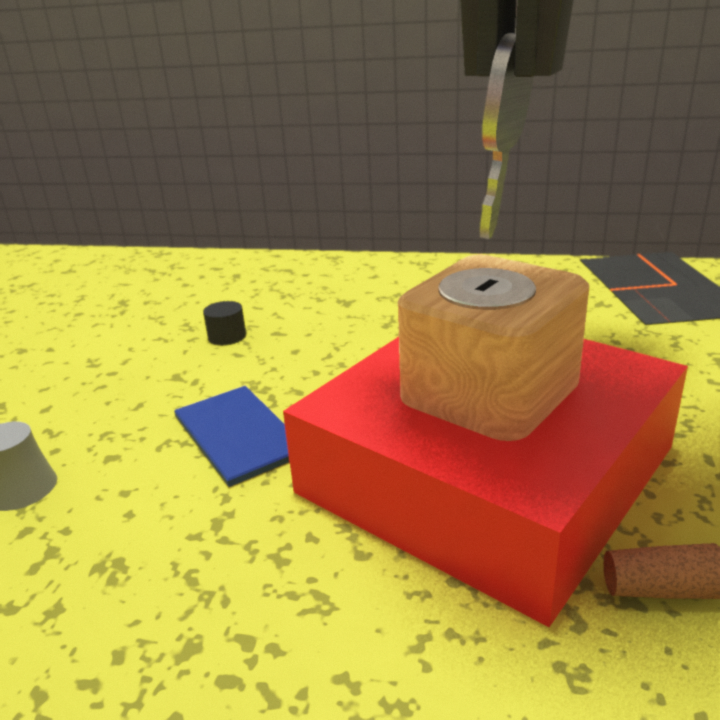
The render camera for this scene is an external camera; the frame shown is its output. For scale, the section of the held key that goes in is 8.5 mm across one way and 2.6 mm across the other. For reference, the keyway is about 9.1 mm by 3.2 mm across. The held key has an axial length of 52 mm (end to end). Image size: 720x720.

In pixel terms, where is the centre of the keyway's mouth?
(486,285)
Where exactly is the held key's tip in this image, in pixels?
(485,237)
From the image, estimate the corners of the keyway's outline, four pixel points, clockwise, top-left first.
(473,289), (489,279), (499,281), (483,291)
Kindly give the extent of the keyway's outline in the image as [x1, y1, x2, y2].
[473, 279, 499, 291]
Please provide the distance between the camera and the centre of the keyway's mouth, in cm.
20.4 cm
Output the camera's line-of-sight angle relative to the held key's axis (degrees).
73.7°
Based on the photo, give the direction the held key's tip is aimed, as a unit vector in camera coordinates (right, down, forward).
[-0.08, 0.88, 0.46]
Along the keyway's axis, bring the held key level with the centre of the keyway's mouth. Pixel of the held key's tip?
(484,285)
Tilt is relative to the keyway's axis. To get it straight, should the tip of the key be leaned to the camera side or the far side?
Lean it 2.7° to the far side.
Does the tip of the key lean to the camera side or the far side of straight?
It leans to the camera side, by 2.7°.
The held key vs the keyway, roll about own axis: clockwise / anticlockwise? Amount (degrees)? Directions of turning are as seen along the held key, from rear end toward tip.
Anticlockwise, 11.5°
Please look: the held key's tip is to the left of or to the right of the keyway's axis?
Left
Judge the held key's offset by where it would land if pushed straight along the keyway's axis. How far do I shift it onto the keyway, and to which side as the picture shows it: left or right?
1 mm to the right
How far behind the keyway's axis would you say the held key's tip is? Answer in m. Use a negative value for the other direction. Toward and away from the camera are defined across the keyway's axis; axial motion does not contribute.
0.000
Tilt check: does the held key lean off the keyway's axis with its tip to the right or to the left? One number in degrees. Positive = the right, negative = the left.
-7.4
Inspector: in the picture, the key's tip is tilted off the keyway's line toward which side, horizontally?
Left
